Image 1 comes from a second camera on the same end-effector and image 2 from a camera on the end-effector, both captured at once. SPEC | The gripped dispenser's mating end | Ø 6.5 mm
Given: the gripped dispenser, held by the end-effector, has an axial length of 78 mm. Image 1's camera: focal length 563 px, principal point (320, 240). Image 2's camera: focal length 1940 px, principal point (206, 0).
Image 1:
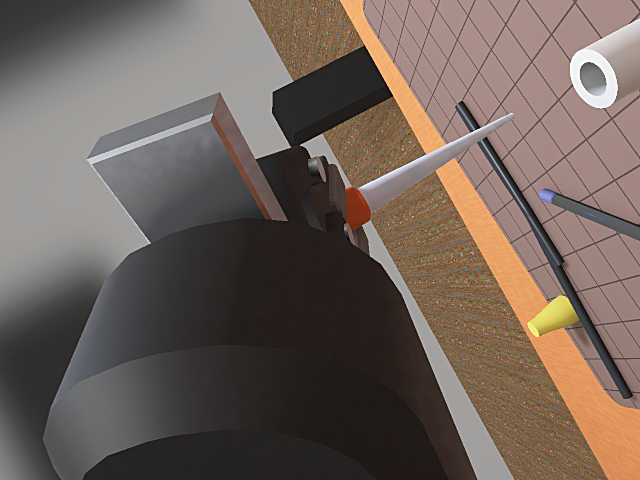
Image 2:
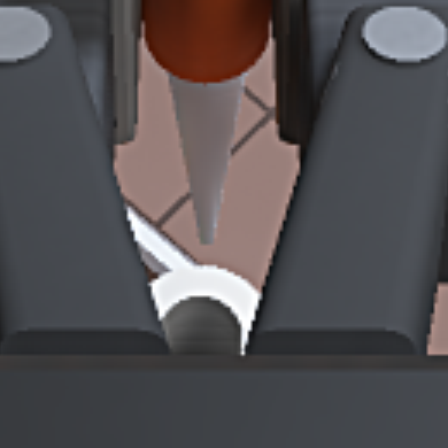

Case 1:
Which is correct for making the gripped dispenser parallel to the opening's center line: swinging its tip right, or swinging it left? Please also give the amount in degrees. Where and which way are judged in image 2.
2° left
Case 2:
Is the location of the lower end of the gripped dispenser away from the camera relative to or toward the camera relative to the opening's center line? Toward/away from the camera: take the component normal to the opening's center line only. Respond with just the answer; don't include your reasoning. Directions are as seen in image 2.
Away
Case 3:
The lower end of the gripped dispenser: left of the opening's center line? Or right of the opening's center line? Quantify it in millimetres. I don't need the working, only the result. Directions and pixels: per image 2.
0 mm
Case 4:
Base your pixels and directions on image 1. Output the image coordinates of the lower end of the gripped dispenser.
(512, 115)
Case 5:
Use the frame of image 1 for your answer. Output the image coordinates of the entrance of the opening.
(592, 79)
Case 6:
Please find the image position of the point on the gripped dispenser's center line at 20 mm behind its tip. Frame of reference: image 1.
(439, 157)
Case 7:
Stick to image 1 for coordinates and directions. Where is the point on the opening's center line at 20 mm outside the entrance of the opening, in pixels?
(520, 118)
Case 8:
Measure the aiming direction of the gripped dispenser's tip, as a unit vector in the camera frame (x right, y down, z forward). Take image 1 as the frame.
[0.86, -0.50, 0.09]
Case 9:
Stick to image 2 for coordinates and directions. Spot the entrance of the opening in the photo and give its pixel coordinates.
(200, 337)
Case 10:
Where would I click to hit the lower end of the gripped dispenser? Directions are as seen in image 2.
(206, 238)
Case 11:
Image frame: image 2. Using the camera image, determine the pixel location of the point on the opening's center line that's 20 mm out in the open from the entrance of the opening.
(208, 268)
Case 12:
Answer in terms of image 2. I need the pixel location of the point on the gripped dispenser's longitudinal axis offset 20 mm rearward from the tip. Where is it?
(206, 148)
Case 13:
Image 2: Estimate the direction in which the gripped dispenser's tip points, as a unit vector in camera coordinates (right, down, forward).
[0.00, 0.47, 0.89]
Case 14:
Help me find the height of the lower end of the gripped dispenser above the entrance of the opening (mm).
20
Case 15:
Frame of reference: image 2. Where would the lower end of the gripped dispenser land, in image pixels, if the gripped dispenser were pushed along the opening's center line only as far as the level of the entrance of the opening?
(199, 310)
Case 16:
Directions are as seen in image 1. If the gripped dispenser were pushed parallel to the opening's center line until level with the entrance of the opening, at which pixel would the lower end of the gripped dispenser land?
(583, 76)
